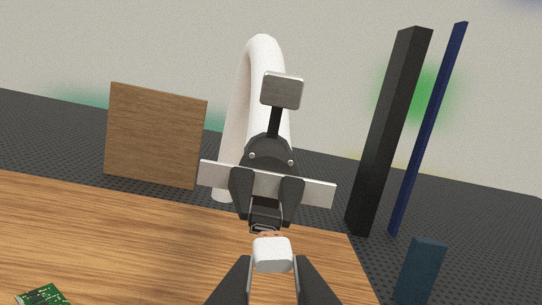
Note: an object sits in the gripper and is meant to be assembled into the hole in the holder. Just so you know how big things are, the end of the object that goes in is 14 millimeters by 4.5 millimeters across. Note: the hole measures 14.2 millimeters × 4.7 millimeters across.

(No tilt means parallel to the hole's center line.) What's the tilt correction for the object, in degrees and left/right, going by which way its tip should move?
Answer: 6° right

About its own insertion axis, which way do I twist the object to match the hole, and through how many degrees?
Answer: Clockwise, through 11 degrees.

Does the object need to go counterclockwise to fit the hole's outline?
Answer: No

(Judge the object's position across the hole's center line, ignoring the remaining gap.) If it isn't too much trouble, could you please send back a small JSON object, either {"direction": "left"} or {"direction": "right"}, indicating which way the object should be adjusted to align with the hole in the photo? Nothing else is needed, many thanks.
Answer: {"direction": "left"}

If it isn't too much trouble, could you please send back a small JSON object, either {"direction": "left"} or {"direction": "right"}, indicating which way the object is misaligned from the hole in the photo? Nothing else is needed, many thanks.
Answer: {"direction": "right"}

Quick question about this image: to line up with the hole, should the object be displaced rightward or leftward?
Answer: It should be displaced leftward.

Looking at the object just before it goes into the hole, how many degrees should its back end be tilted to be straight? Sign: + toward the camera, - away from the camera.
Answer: +5°

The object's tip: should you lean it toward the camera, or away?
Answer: away

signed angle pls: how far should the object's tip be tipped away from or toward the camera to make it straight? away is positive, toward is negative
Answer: +5°

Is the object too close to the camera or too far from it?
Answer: Too close

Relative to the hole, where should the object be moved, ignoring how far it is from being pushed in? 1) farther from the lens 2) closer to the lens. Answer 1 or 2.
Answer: 1
